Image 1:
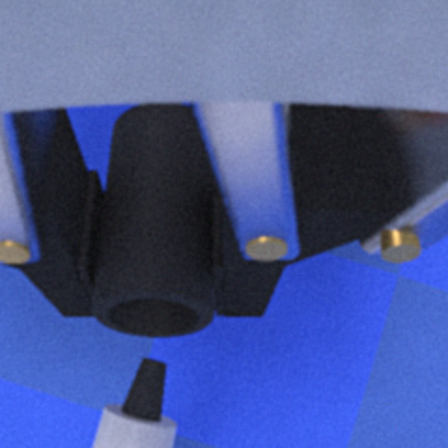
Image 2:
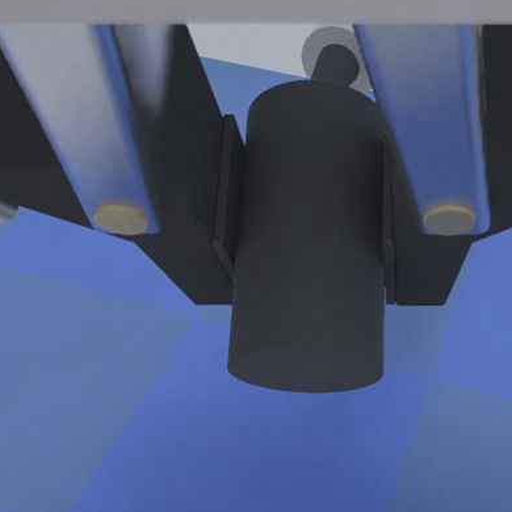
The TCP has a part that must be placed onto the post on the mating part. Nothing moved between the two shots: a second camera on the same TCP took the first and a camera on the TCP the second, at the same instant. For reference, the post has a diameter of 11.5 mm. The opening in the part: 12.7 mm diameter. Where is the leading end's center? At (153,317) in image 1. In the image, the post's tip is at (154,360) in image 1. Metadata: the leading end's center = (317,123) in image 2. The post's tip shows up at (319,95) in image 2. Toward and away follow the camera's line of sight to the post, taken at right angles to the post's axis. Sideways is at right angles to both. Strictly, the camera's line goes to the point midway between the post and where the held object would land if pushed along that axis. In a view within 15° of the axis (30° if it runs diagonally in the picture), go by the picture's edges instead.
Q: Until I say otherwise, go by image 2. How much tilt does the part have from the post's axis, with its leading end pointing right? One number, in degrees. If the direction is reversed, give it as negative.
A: -24

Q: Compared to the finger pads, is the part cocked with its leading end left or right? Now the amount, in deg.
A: 0°

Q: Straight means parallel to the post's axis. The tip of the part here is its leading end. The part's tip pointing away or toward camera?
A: toward

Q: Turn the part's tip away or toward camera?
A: away
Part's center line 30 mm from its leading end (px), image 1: (163,141)
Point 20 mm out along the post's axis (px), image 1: (193,218)
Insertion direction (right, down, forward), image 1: [-0.26, 0.96, 0.07]
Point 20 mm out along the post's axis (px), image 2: (258,191)
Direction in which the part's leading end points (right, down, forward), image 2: [0.01, -0.95, 0.32]
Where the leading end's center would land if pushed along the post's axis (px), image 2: (332,98)
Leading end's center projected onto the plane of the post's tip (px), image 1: (142,357)

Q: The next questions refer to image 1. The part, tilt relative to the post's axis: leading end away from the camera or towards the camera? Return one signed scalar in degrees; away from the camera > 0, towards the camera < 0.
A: -24
